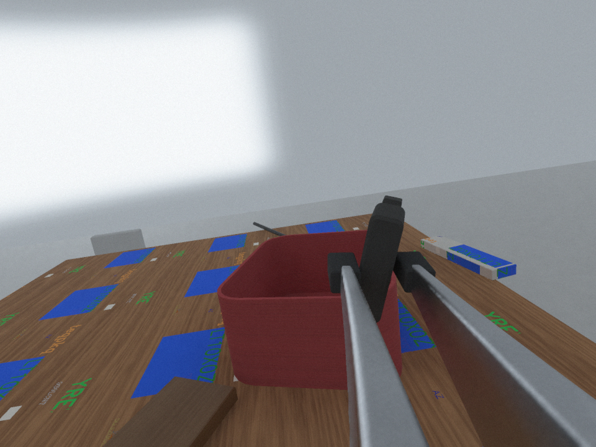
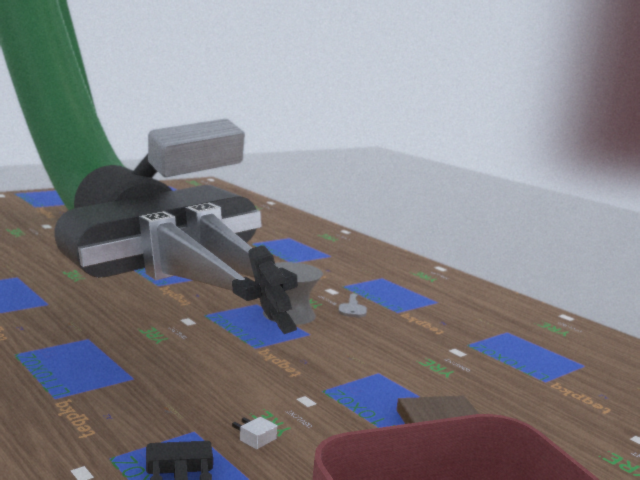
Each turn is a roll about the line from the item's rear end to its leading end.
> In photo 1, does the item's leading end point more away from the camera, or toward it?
away

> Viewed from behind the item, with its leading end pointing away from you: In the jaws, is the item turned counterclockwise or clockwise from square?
clockwise

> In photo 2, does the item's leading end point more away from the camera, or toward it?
toward
